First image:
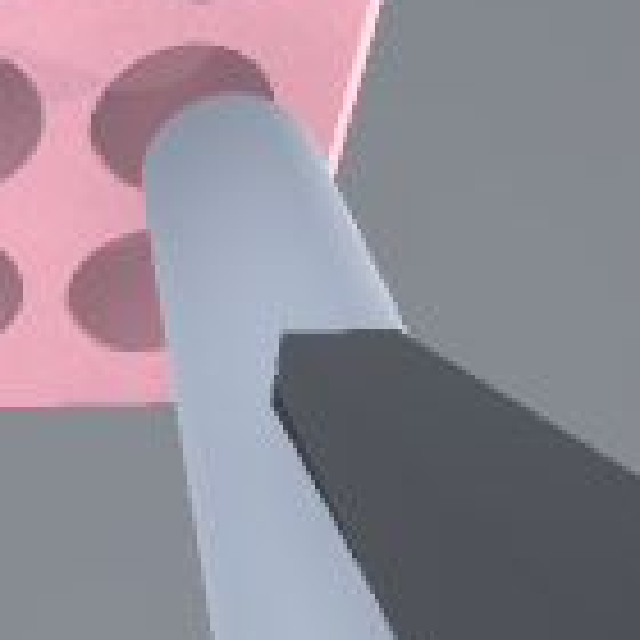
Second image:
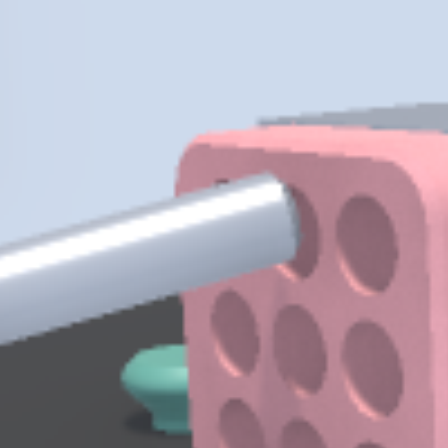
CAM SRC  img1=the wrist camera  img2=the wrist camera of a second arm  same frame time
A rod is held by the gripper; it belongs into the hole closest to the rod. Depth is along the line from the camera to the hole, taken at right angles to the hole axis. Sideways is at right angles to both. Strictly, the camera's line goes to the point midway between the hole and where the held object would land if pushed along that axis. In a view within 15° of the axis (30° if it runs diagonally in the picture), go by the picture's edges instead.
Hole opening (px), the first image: [181, 121]
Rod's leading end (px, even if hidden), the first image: [228, 169]
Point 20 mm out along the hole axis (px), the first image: [240, 276]
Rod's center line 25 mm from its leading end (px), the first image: [266, 293]
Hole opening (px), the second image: [292, 233]
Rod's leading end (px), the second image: [288, 213]
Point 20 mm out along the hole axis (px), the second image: [188, 249]
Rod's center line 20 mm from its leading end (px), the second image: [171, 246]
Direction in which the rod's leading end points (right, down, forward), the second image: [0.91, -0.26, 0.34]
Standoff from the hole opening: 2.8 mm
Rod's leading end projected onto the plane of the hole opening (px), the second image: [302, 211]
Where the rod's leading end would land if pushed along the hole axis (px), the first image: [220, 149]

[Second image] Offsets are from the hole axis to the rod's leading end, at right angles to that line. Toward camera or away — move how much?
3.8 mm away from the camera.

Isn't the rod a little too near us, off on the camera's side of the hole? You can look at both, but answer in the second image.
Yes

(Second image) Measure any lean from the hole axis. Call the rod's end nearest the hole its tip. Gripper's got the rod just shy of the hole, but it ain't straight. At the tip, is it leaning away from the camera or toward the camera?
Toward

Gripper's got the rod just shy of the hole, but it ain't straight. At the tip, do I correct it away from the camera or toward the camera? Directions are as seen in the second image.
Away

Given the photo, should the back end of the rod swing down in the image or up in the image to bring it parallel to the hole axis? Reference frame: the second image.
Up
